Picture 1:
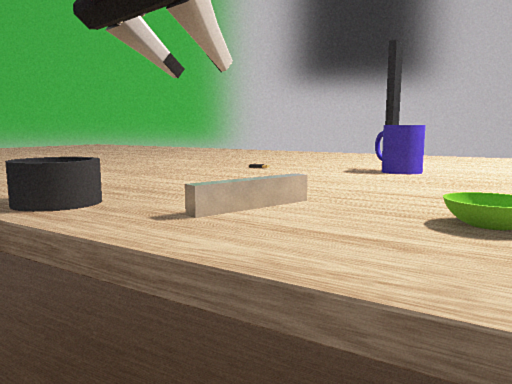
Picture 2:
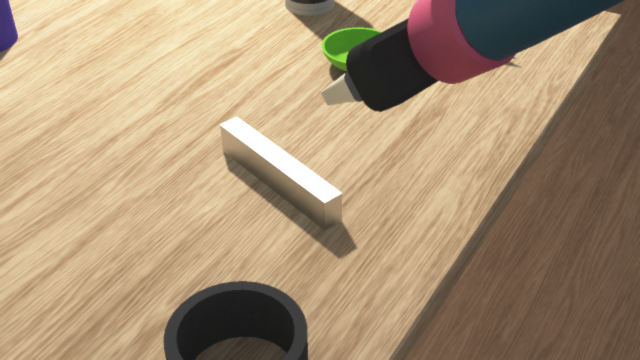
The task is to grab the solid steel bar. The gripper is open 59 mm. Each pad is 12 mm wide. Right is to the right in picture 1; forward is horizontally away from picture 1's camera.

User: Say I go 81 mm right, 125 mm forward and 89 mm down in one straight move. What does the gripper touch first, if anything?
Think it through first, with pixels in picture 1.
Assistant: Path of the gripper's tip: [201, 70] to [285, 162]
Height above the table: 131 mm to 42 mm
Nothing is in the way.
Answer: Nothing
